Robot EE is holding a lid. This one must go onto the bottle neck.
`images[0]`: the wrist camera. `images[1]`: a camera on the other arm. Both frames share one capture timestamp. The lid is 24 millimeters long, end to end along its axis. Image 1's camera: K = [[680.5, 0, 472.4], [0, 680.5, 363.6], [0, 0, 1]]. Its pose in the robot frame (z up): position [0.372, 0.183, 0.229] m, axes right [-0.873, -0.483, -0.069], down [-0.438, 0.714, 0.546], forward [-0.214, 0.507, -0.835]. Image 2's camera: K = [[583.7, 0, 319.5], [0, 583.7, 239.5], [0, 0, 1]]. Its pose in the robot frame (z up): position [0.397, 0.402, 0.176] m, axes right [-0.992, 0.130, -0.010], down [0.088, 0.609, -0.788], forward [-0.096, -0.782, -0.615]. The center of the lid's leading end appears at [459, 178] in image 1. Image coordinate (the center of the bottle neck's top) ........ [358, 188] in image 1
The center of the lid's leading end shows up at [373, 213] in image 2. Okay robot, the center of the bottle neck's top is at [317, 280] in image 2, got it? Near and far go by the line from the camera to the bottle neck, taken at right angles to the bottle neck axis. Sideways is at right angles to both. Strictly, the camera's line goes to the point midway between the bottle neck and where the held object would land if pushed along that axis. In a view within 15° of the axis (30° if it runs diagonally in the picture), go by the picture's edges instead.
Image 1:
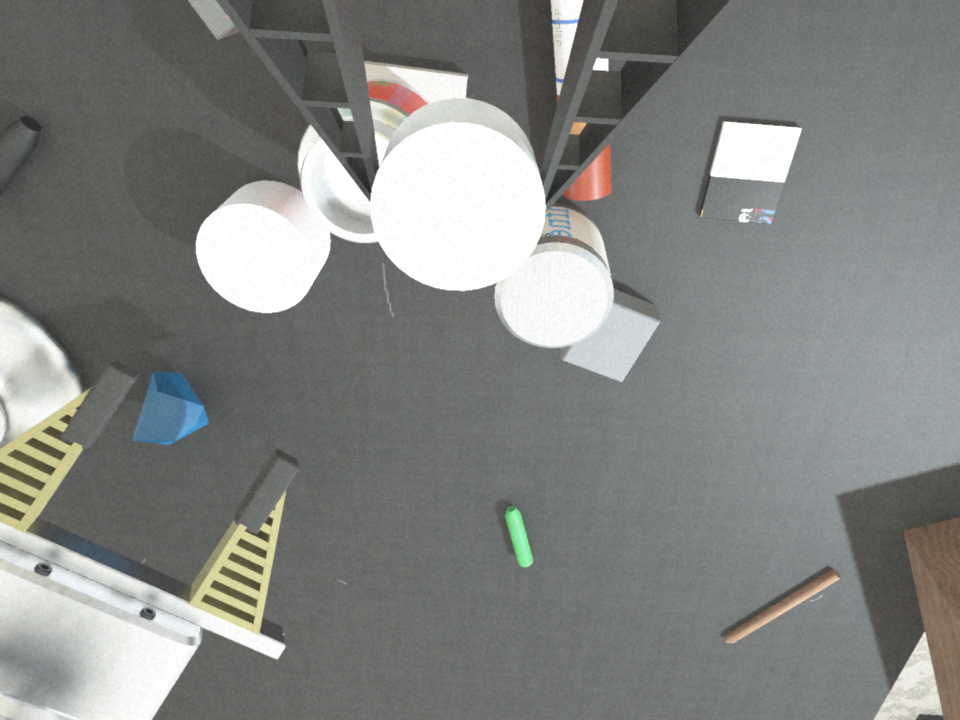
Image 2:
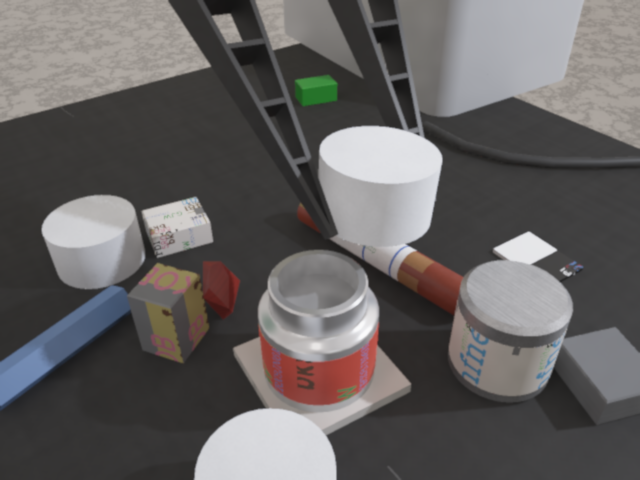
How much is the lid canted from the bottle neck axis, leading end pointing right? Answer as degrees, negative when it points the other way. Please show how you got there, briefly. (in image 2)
Leading end at [373, 213]
20 mm back along its center line: [379, 162]
If it were straight, that would be at [376, 163]
The difference has a component of 3.4 px right
At about 3.06 px/mm, that's 3.4 / 3.06 = 1.1 mm
Its back end leans asin(1.1 / 20) = 3° that way, so its leading end points left
Final answer: -3
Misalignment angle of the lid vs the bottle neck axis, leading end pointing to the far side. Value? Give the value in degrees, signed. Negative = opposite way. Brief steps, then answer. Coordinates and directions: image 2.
Leading end at [373, 213]
20 mm back along its center line: [379, 162]
If it were straight, that would be at [376, 163]
The difference has a component of 1.3 px to the far side
At about 1.56 px/mm, that's 1.3 / 1.56 = 0.8 mm
Its back end leans asin(0.8 / 20) = 2° that way, so its leading end points to the near side
Final answer: -2
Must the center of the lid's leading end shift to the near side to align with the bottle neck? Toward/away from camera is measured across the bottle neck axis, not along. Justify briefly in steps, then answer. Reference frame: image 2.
Image 2: leading end at [373, 213], bottle neck at [317, 280]
Image 1: leading end at [459, 178], bottle neck at [358, 188]
Let g be the gap along the axis, d the offset away from image 2's camera, and s the offset to the right in image 2
s ≈ 18.2 mm
In image 2 it looks 22.8 mm out along the axis: 0.74 g + 0.67 d - 0.04 s = 22.8
In image 1 it looks -16.6 mm out along the axis: 0.39 g - 0.92 d + 0.06 s = -16.6
Solving: g = 10.4 mm, d = 23.6 mm
Final answer: Yes
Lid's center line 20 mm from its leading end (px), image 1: [458, 206]
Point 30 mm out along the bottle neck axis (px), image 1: [332, 229]
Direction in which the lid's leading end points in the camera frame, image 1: [0.00, -0.55, 0.83]
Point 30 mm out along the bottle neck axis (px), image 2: [316, 205]
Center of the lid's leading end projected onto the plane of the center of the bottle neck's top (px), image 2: [371, 237]
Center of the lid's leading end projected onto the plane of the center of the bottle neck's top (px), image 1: [462, 166]
